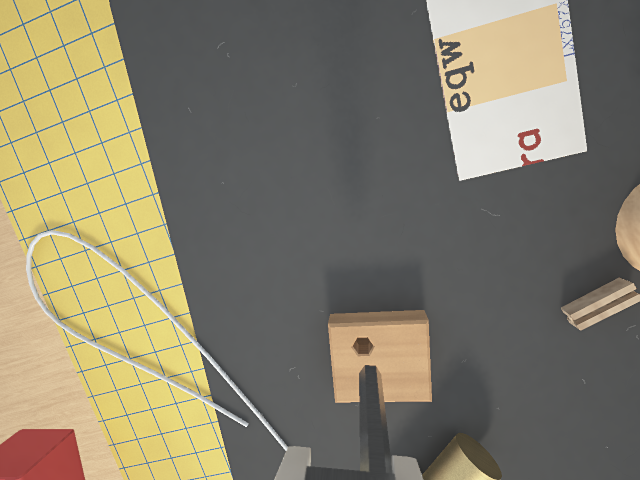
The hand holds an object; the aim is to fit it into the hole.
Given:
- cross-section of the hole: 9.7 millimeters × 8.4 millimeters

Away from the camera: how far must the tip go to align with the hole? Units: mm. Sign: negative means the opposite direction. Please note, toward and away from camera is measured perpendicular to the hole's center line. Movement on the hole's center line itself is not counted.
-0.5
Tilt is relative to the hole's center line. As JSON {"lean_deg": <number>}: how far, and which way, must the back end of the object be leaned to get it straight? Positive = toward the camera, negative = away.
{"lean_deg": 2.4}
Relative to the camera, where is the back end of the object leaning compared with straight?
Away from the camera
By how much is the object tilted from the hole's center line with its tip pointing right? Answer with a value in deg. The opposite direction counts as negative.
-1.0
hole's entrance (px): (362, 346)
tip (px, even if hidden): (370, 373)
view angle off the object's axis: 32.5°
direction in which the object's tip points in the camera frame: [0.10, -0.22, 0.97]
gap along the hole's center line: 22.7 mm
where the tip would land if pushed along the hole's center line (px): (369, 347)
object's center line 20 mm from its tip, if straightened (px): (371, 403)
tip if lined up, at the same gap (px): (362, 371)
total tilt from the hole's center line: 2.7°
